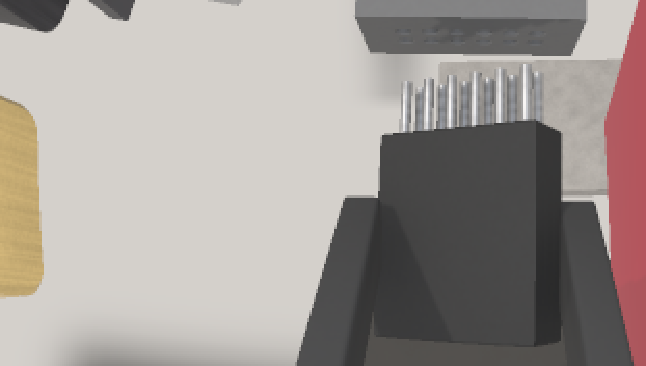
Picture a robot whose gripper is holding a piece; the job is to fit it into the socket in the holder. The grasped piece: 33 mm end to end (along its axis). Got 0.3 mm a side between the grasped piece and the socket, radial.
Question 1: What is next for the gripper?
Turn the piece 29 degrees clockwise, as seen from its tail end. Then slide it straight in.

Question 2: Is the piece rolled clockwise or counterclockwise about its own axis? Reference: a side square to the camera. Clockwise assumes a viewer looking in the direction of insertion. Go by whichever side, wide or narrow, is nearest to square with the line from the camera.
counterclockwise

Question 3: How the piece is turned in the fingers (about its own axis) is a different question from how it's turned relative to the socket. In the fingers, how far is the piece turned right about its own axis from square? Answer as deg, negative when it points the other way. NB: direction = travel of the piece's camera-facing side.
-29

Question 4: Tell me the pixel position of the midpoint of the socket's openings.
(470, 37)

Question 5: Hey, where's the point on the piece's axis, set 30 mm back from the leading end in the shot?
(465, 313)

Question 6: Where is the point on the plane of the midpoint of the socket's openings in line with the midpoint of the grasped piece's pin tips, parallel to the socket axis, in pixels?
(471, 37)
